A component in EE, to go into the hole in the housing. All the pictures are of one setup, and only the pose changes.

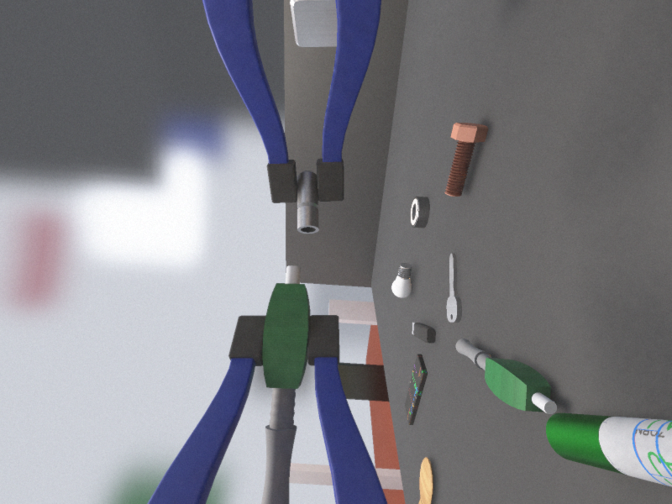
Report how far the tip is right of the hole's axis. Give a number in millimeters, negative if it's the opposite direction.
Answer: -5.3
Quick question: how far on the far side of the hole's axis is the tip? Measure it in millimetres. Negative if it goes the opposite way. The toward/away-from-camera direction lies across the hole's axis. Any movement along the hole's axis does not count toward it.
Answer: 0.7
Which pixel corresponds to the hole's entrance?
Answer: (308, 229)
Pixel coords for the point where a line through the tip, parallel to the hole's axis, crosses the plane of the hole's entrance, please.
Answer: (293, 230)
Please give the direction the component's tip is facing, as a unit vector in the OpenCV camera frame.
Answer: [0.03, -0.95, 0.31]

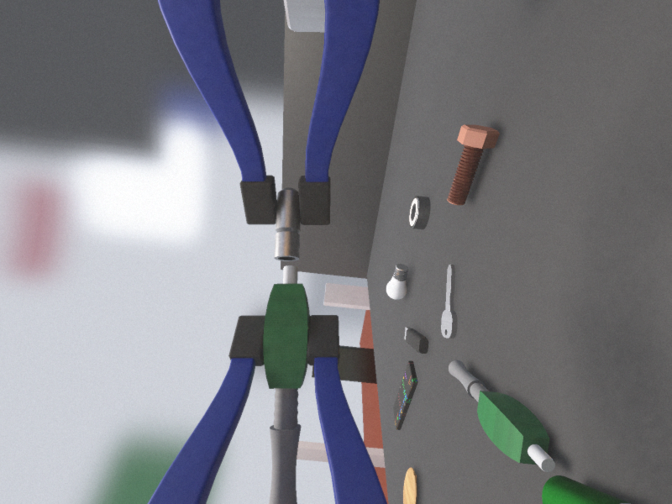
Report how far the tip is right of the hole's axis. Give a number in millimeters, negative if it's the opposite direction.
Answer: 1.5
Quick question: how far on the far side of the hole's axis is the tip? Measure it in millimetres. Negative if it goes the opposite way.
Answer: 11.0
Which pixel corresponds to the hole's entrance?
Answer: (286, 258)
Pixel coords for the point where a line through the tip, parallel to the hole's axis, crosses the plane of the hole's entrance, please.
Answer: (290, 265)
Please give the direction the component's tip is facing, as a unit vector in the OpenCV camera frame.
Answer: [-0.01, -0.96, 0.29]

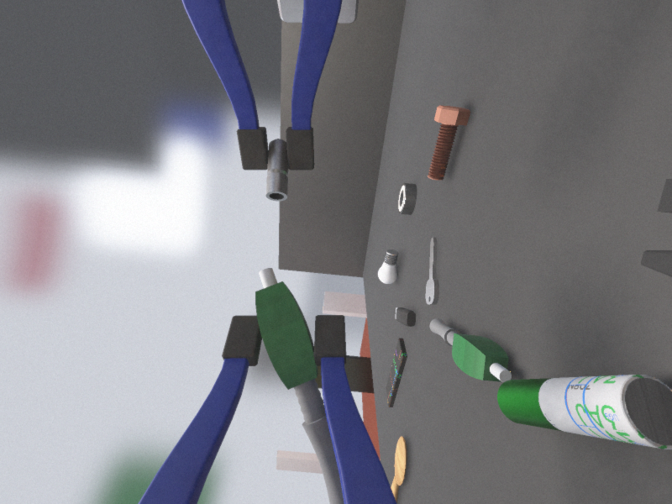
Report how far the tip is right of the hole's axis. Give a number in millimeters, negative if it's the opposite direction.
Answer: -2.5
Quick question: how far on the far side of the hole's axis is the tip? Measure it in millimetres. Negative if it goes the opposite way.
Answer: 1.0
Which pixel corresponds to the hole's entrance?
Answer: (276, 196)
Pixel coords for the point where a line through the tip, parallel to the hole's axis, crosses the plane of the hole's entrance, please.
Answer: (269, 197)
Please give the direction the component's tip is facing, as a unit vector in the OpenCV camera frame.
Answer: [-0.37, -0.90, 0.24]

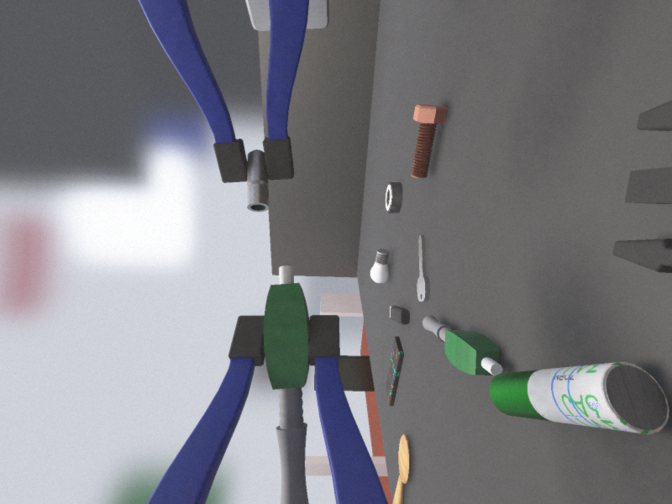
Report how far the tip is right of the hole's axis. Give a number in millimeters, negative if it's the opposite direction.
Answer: 9.8
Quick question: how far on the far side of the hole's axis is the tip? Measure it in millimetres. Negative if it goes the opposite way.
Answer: -2.1
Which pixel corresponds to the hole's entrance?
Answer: (258, 207)
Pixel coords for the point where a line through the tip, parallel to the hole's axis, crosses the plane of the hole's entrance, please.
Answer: (284, 205)
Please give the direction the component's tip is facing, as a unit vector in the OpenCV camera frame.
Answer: [-0.08, -0.96, 0.28]

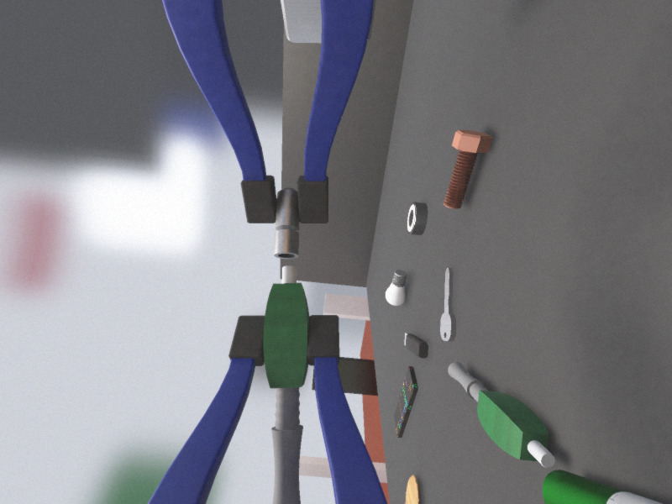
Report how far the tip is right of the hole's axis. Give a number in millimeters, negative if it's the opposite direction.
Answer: 1.2
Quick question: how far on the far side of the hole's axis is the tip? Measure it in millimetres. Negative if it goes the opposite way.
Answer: 9.8
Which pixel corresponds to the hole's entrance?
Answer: (286, 255)
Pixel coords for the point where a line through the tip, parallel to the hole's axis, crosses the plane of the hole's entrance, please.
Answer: (289, 263)
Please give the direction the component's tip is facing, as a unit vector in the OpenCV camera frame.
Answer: [-0.04, -0.94, 0.33]

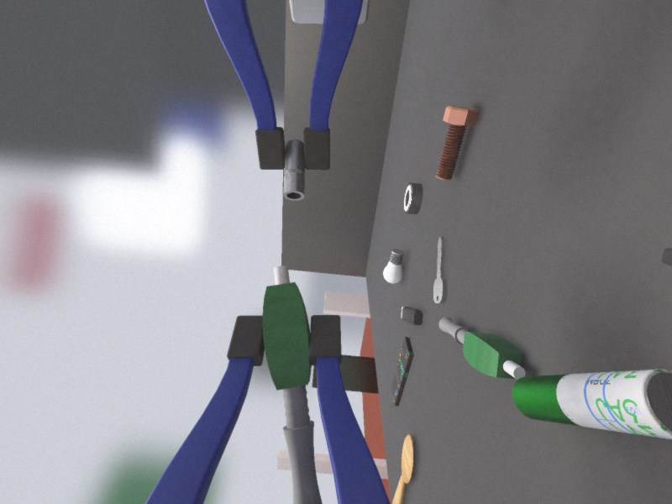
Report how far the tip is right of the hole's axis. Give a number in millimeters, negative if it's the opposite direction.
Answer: -3.8
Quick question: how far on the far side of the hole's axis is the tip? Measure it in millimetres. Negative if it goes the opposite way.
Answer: 0.0
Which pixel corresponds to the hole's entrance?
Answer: (293, 195)
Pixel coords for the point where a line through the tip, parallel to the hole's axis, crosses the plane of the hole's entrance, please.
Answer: (284, 195)
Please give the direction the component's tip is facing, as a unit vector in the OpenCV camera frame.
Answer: [-0.16, -0.95, 0.28]

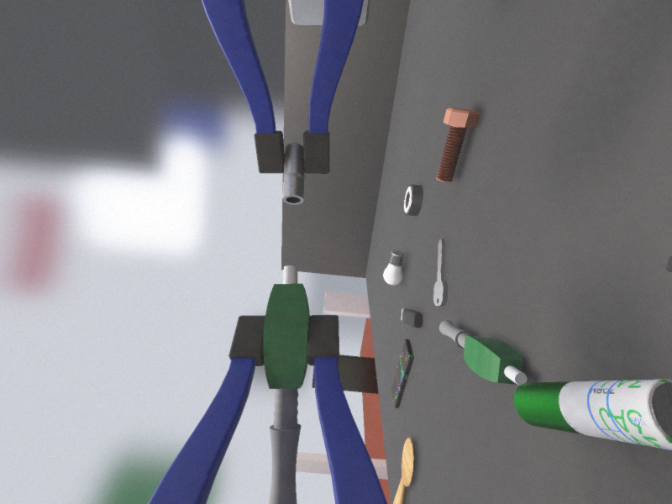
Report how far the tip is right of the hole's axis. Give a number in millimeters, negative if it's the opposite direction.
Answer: 0.0
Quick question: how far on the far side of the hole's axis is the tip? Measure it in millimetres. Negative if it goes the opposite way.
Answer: 0.0
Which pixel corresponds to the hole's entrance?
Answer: (293, 200)
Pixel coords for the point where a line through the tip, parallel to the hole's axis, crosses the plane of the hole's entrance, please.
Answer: (293, 200)
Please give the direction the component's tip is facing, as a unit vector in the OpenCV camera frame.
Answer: [-0.01, -0.96, 0.28]

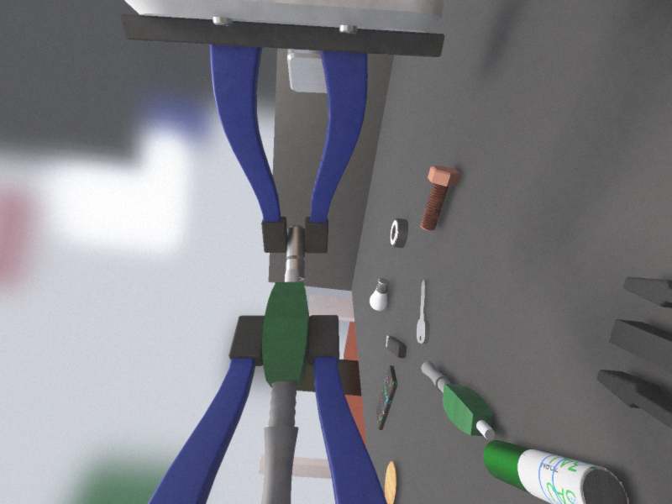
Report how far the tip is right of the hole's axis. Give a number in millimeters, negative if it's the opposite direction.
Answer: -1.2
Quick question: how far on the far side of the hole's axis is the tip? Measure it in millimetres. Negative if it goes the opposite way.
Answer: -17.1
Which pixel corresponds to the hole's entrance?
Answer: (295, 278)
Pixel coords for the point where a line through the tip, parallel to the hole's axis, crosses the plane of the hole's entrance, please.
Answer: (292, 269)
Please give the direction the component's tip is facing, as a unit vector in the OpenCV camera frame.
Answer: [-0.02, -0.82, 0.57]
